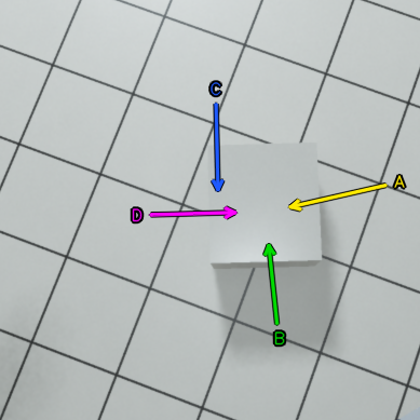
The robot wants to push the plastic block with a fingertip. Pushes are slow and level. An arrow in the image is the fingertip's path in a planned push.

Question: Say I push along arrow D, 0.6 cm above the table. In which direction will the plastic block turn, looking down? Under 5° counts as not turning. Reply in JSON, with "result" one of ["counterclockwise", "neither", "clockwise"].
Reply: {"result": "neither"}

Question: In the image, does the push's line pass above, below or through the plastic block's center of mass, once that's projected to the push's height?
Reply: Through it

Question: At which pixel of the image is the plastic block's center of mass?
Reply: (263, 208)

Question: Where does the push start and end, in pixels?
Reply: From (151, 214) to (234, 212)
